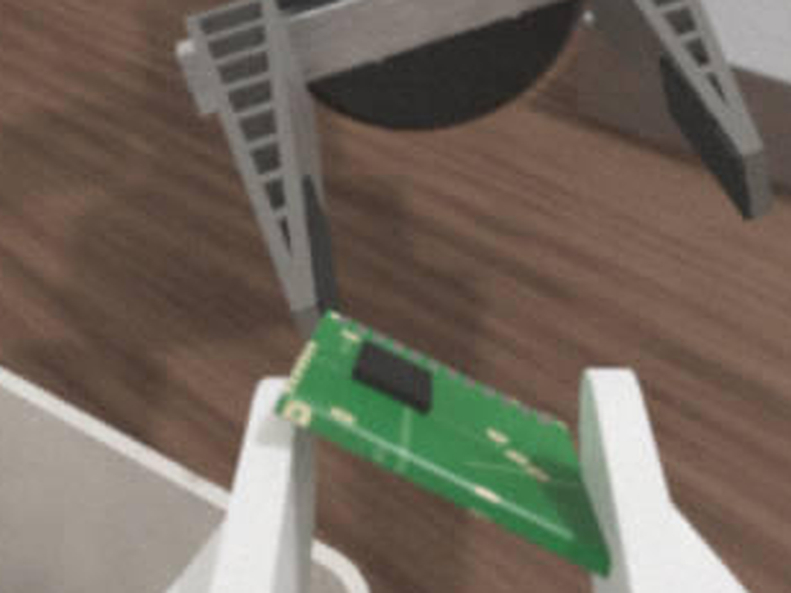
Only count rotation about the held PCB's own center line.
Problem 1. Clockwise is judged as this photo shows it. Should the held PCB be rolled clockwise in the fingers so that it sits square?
No
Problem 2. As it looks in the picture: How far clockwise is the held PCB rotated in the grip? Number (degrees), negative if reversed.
25.8
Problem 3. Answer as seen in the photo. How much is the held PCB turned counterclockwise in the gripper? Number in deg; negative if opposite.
-25.8
